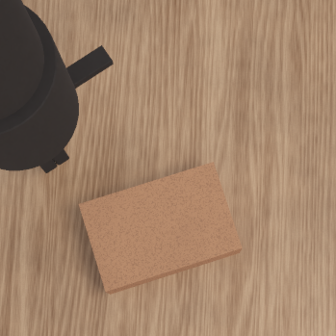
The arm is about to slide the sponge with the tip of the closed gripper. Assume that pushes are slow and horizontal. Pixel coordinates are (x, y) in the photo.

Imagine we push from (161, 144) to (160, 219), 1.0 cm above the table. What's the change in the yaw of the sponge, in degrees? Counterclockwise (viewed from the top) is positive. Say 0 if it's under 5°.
0

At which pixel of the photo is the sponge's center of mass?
(161, 229)

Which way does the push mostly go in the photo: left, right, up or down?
down
